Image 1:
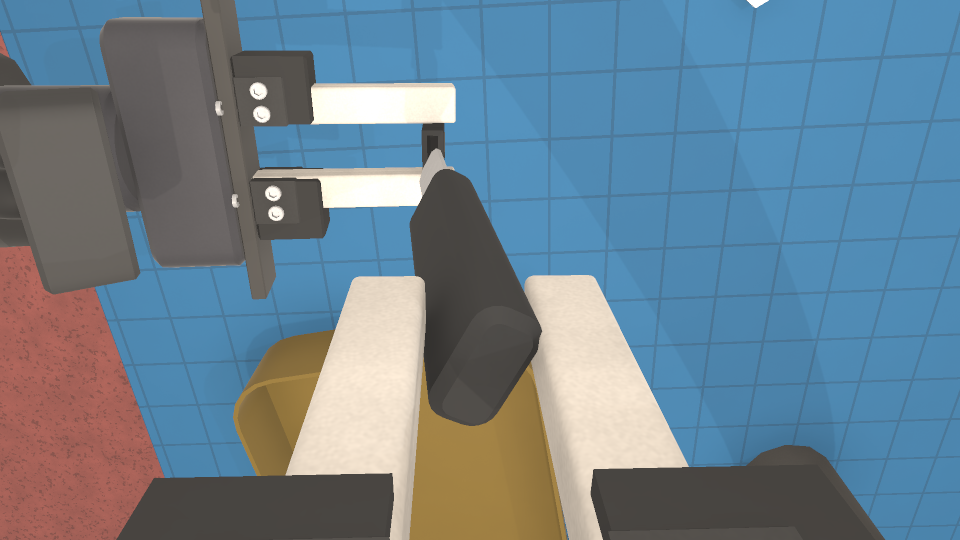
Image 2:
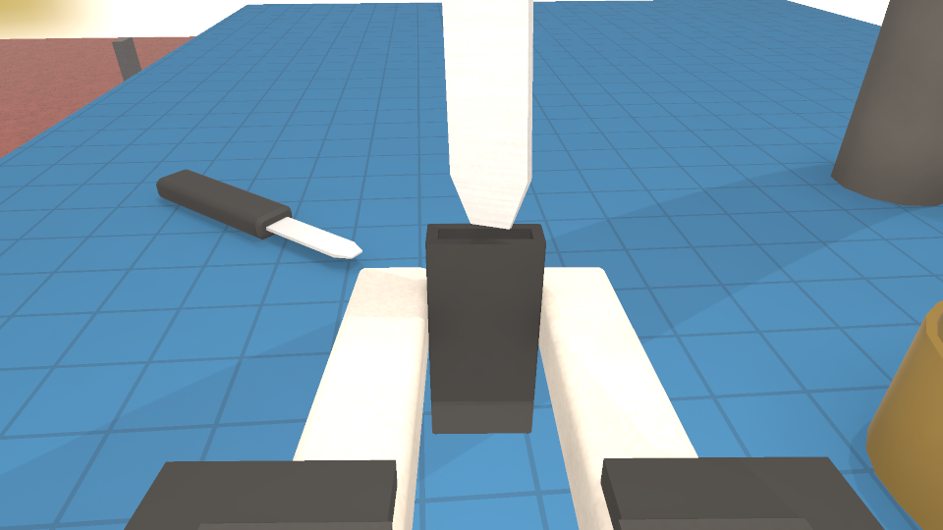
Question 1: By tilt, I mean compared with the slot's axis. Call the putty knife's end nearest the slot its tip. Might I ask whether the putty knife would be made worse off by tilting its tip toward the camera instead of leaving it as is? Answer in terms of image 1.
No
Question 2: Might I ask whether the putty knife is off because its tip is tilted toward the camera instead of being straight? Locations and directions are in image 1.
No
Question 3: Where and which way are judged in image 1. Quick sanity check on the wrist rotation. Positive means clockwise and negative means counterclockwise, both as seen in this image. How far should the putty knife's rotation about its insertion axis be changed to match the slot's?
-28°
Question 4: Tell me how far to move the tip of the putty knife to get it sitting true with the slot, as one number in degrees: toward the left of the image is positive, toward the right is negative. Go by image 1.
-5°
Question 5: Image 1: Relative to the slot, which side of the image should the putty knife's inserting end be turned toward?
Right
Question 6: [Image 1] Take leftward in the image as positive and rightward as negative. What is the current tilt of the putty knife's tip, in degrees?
5°
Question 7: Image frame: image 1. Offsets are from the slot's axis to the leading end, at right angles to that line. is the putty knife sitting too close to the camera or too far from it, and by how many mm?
too far from the camera, 1.0 mm
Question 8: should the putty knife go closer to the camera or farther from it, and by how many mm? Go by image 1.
closer to the camera, 1.0 mm
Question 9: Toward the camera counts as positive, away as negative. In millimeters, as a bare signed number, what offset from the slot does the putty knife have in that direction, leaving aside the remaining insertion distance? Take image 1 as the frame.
-1.0
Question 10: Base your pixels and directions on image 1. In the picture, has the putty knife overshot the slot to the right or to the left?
It has overshot to the left.
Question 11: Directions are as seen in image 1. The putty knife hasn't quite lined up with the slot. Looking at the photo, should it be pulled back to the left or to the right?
It should be pulled back to the right.
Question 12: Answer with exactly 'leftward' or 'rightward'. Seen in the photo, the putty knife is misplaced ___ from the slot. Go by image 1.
leftward
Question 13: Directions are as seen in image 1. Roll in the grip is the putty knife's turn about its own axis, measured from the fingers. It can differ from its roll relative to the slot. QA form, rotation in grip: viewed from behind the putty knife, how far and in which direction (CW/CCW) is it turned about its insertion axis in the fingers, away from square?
28° CW
